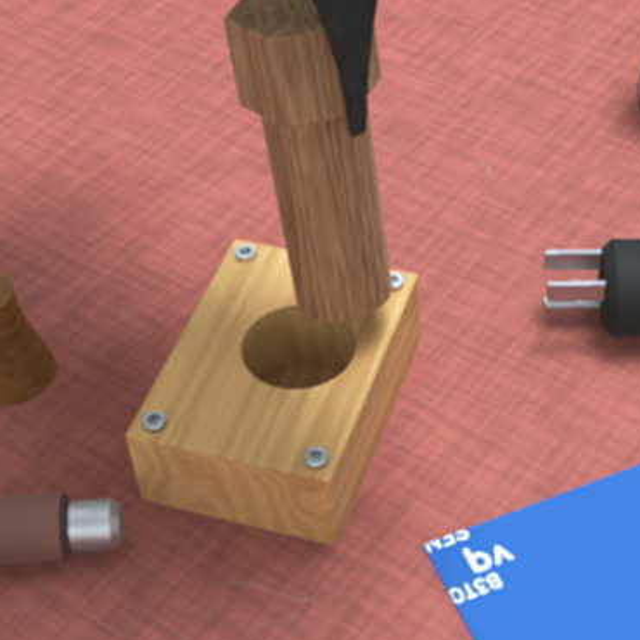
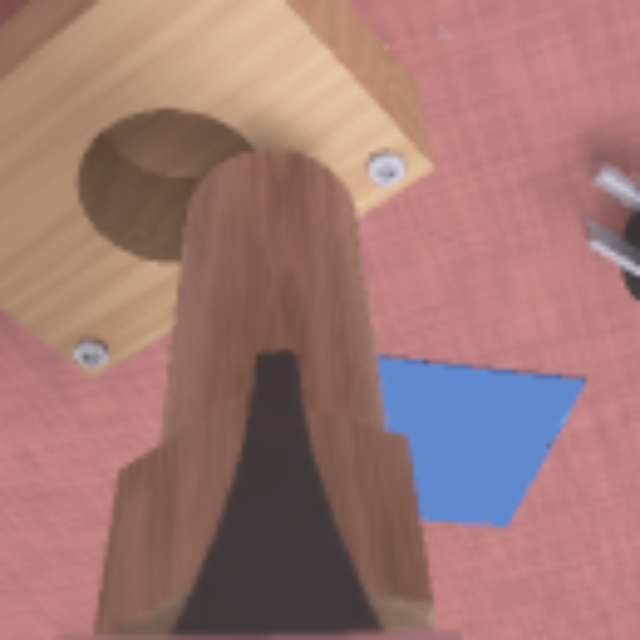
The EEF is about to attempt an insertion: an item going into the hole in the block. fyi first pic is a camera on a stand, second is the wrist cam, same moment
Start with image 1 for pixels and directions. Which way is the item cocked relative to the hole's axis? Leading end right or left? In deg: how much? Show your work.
Leading end at (343, 291)
50 mm back along its center line: (316, 126)
If it were straight, that would be at (332, 140)
The difference has a component of 13.5 px left
At about 4.21 px/mm, that's 13.5 / 4.21 = 3.2 mm
Its rear end leans asin(3.2 / 50) = 4° that way, so its leading end points right
So: Right, 4 deg
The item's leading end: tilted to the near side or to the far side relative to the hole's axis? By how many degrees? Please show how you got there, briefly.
Leading end at (343, 291)
50 mm back along its center line: (316, 126)
If it were straight, that would be at (332, 140)
The difference has a component of 16.8 px to the far side
At about 2.64 px/mm, that's 16.8 / 2.64 = 6.4 mm
Its rear end leans asin(6.4 / 50) = 7° that way, so its leading end points to the near side
So: Near side, 7 deg
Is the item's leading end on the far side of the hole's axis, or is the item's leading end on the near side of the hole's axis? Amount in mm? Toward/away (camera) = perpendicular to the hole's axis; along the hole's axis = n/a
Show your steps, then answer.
Image 1: leading end at (343, 291), hole at (298, 346)
Image 2: leading end at (272, 225), hole at (173, 190)
Let g be the gap along the axis, d the offset away from image 1's camera, and s the offset to the right in image 1
s ≈ 13.1 mm
In image 1 it looks 12.9 mm out along the axis: 0.69 g + 0.72 d - 0.02 s = 12.9
In image 2 it looks 3.6 mm out along the axis: 0.6 g - 0.75 d + 0.27 s = 3.6
Solving: g = 10.4 mm, d = 8.3 mm
So: Far side, 8.3 mm
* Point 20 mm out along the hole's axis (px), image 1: (292, 291)
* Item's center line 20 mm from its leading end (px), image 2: (272, 301)
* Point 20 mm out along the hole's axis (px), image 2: (163, 274)
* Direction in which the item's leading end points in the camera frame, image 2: [0.01, -0.44, 0.90]
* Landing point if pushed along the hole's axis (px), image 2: (271, 184)
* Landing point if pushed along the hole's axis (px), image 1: (346, 318)
